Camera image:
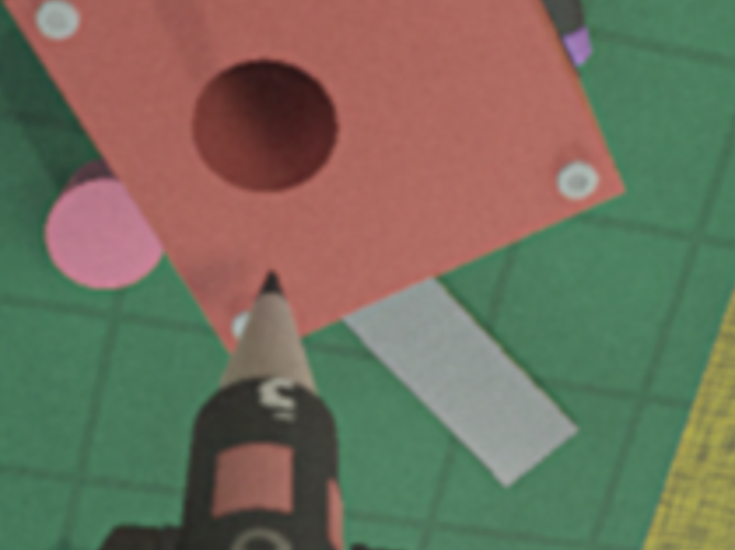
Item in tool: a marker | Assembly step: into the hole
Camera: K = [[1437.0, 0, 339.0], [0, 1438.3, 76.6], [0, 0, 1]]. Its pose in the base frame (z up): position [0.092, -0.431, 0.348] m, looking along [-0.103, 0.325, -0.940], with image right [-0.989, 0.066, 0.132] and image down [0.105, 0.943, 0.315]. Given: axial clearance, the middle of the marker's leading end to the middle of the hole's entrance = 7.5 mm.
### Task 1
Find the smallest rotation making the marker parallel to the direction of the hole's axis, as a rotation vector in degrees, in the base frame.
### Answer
[0, 1, 0]
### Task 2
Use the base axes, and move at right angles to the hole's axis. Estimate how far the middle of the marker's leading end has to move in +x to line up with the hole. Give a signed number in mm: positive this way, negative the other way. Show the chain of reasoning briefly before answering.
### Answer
Move right ≈ -2.9 mm, along [-0.98, 0.16, 0.12]
Move away from the camera ≈ -20.0 mm, along [0.15, 0.98, -0.08]
x: -2.9 × -0.98 + -20.0 × 0.15 = -0.2 mm
So: -0.2
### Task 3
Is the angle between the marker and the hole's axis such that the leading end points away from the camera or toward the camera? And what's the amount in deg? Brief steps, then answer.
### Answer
Leading end at (272, 275)
50 mm back along its center line: (262, 497)
If it were straight, that would be at (254, 499)
The difference has a component of 3.3 px toward the camera
At about 7.21 px/mm, that's 3.3 / 7.21 = 0.5 mm
Its rear end leans asin(0.5 / 50) = 1° that way, so its leading end points away from the camera
So: away, 1°
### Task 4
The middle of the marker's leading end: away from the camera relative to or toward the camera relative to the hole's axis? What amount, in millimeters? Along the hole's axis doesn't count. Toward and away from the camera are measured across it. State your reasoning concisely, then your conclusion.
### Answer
Leading end at (272, 275), hole at (265, 127)
Gap along the axis ≈ 7.5 mm
Pushed straight in, it lands at (274, 249)
Its miss has a component of 121.4 px away from the camera
Scale that way ≈ 6.08 px/mm
Offset = 121.4 / 6.08 = 20.0 mm
So: away, 20.0 mm
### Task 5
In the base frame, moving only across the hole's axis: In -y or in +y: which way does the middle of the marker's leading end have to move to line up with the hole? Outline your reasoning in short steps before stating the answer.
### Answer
Move right ≈ -2.9 mm, along [-0.98, 0.16, 0.12]
Move away from the camera ≈ -20.0 mm, along [0.15, 0.98, -0.08]
y: -2.9 × 0.16 + -20.0 × 0.98 = -20.1 mm
So: -y
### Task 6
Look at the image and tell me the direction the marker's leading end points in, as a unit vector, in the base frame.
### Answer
[-0.11, -0.05, -0.99]
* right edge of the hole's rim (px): (338, 133)
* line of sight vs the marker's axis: 30°
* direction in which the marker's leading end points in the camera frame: [-0.02, -0.37, 0.93]
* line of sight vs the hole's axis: 24°
